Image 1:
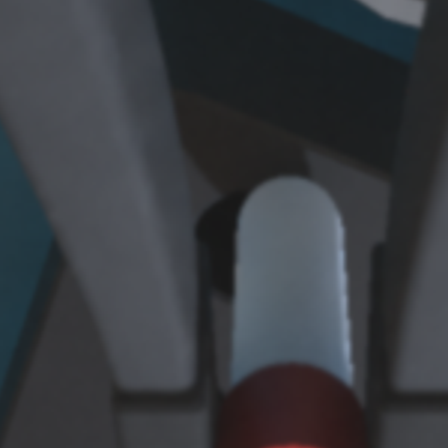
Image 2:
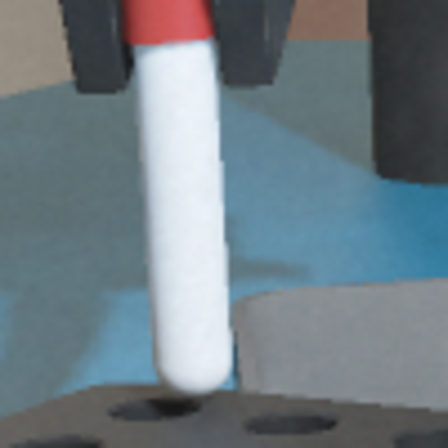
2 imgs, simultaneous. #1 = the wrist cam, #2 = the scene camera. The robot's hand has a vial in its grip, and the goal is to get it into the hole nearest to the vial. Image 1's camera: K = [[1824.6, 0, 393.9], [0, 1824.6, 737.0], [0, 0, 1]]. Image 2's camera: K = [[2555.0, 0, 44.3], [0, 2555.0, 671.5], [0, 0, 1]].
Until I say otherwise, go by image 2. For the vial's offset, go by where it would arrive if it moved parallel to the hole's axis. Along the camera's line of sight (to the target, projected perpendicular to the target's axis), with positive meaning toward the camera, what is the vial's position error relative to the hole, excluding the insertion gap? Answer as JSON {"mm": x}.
{"mm": -3.2}
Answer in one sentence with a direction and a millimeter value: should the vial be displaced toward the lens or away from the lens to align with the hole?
It should be displaced 3.2 mm toward the lens.
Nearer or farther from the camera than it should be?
farther
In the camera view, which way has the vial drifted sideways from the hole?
To the right
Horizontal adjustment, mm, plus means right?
-5.3 mm
